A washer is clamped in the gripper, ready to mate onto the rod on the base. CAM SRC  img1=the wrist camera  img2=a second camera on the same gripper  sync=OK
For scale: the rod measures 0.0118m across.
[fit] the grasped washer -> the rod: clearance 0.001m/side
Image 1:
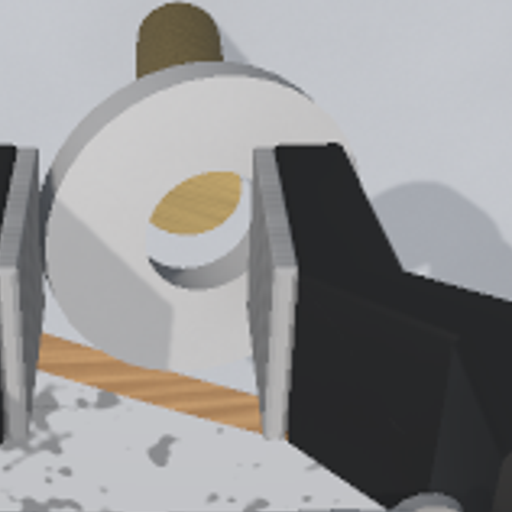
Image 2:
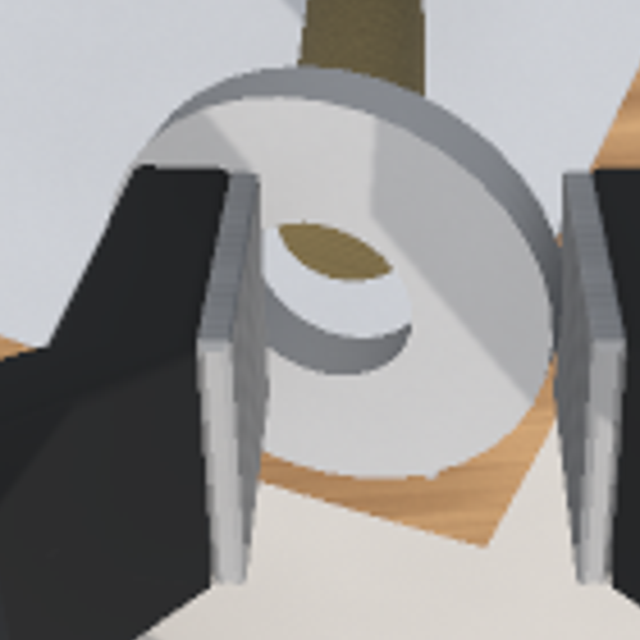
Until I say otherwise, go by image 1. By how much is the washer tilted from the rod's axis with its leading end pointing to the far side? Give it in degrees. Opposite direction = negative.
3
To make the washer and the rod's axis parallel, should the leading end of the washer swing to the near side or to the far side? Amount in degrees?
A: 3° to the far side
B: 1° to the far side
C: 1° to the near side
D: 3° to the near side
D
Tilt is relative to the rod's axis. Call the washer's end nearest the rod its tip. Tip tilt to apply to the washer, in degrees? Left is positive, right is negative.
-17°
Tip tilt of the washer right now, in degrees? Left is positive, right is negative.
+17°
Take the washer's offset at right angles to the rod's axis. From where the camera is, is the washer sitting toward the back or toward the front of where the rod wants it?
front
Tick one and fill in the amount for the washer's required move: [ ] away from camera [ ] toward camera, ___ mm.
Away from camera, 0.7 mm
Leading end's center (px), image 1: [194, 211]
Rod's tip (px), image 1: [188, 190]
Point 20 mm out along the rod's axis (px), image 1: [194, 293]
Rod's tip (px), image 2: [351, 217]
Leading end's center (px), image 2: [342, 264]
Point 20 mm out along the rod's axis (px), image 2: [342, 361]
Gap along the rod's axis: 5.9 mm
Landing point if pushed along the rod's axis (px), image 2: [345, 225]
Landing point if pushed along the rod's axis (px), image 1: [192, 184]
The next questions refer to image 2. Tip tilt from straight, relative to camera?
6° toward the camera.
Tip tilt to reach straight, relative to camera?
6° away from the camera.
